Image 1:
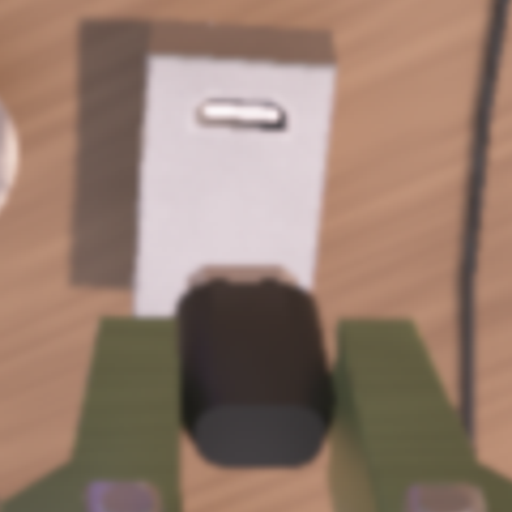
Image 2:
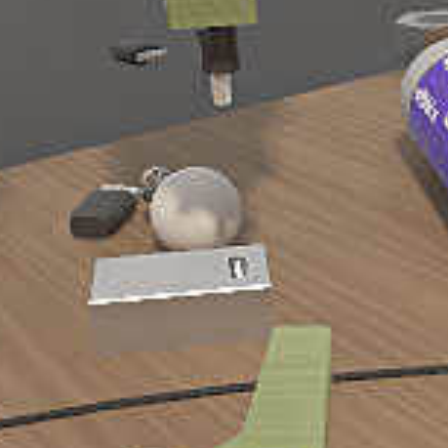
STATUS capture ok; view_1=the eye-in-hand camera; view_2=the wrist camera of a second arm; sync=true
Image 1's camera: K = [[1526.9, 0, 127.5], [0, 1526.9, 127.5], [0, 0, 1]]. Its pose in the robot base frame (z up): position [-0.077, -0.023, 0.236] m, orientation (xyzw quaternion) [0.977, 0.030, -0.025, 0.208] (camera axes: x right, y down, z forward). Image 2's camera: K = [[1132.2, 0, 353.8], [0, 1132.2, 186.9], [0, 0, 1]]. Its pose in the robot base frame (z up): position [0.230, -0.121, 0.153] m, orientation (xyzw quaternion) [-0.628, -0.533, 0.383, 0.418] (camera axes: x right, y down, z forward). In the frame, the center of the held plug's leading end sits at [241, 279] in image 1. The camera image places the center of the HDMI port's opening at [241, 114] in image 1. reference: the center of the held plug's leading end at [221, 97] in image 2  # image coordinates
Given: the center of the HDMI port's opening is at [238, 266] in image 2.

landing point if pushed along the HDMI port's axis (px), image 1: [239, 118]
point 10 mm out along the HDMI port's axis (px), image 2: [235, 234]

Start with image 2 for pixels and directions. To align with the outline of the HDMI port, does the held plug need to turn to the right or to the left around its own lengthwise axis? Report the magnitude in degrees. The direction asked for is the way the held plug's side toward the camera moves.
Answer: left, 2.9°
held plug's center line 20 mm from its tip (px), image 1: [251, 365]
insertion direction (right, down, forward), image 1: [0.06, -0.41, 0.91]
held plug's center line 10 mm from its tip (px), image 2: [218, 62]
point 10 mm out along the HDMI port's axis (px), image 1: [241, 140]
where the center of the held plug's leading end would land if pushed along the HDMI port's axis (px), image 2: [235, 266]
